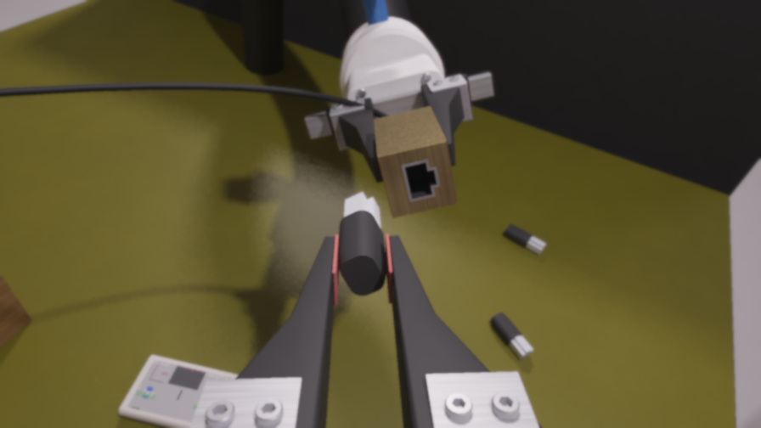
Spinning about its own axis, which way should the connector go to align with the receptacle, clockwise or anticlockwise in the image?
It should go clockwise.
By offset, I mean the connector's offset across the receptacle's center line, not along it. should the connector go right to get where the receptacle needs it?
yes
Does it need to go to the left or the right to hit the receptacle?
right
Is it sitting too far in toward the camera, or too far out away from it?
Too far out away from it
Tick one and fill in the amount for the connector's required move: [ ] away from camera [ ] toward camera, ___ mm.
Toward camera, 6.8 mm
